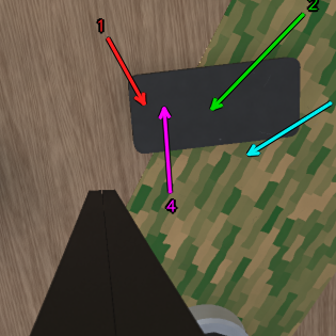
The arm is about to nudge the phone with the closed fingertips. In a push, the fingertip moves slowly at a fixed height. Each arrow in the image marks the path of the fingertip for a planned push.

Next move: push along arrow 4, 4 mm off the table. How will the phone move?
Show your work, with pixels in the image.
The push goes from (170, 191) to (164, 108).
In the image, it goes mostly up.
The center of mass is at (213, 106).
The push's line passes left of the center of mass.
Pushing up, left of the center of mass, turns it clockwise.
Answer: It slides, and turns clockwise by about 25° (seen from above).
